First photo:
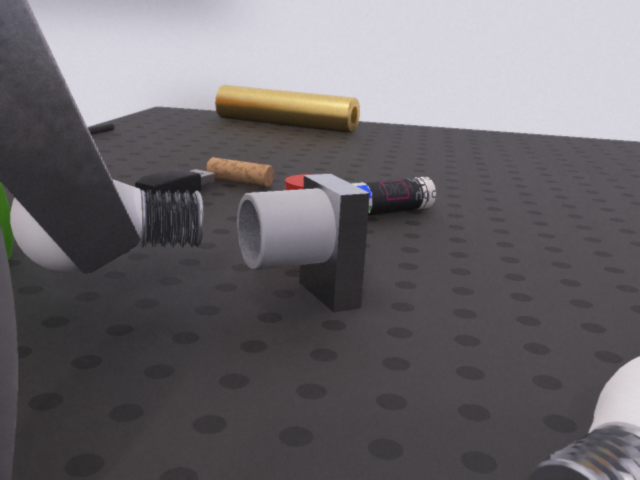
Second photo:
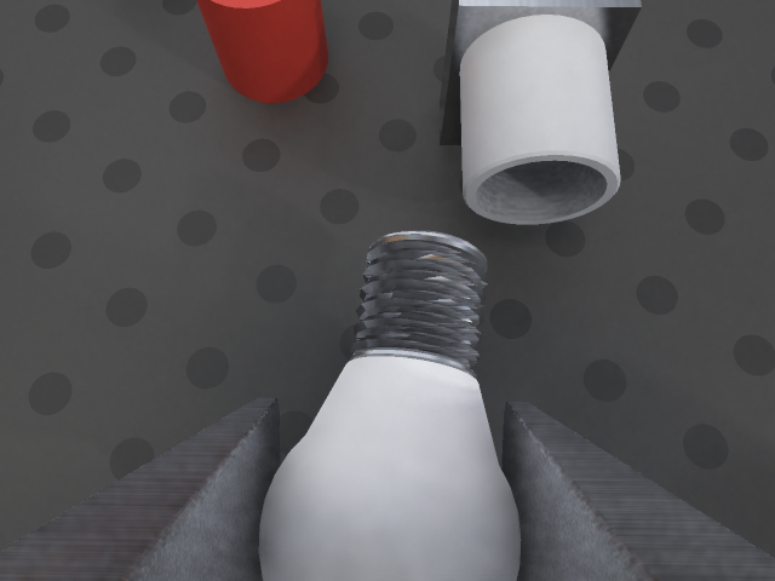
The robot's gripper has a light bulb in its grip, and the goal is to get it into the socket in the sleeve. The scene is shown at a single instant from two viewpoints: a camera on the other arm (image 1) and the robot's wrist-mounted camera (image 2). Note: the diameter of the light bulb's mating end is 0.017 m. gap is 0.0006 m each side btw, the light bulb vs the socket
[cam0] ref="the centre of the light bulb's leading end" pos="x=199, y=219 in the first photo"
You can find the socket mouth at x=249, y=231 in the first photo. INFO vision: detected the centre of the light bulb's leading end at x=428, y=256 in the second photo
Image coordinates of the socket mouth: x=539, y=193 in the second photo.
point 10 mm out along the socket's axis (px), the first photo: x=214, y=234
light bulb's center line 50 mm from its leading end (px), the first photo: x=14, y=218
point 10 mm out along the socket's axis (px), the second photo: x=544, y=259
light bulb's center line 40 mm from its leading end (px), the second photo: x=384, y=571
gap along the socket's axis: 9.8 mm
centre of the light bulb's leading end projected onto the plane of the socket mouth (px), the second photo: x=427, y=192
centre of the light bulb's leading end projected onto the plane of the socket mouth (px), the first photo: x=231, y=216

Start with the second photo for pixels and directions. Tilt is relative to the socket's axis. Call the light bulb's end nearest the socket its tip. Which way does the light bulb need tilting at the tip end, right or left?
Left

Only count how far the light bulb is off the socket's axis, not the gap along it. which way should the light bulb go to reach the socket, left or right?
right

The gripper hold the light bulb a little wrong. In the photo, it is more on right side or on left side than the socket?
Left side

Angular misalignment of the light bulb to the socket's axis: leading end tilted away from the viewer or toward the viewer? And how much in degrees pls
away, 4 degrees

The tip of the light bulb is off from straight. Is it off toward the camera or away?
away

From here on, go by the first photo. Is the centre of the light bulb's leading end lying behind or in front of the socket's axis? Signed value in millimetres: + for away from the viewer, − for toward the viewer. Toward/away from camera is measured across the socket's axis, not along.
15.1

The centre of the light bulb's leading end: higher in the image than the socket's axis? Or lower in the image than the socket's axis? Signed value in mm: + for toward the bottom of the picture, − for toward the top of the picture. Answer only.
-4.8
